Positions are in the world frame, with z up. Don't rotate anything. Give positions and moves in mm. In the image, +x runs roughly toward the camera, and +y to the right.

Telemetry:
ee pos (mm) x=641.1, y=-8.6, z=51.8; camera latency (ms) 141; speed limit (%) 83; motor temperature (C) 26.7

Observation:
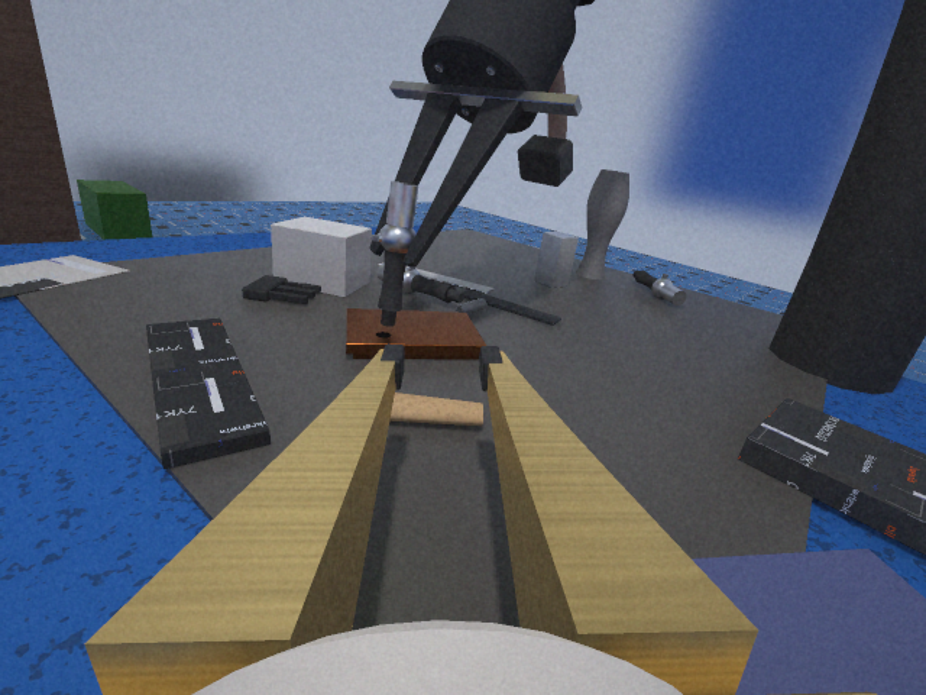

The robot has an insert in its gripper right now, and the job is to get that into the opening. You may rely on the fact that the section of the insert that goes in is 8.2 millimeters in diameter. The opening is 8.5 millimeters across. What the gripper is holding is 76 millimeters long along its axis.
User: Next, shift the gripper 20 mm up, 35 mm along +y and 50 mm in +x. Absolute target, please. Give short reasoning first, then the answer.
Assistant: Now at x=641.1, y=-8.6, z=51.8
Move by x=50.0, y=35.0, z=20.0
x: 641.1 + 50.0 = 691.1
y: -8.6 + 35.0 = 26.4
z: 51.8 + 20.0 = 71.8
Answer: x=691.1, y=26.4, z=71.8
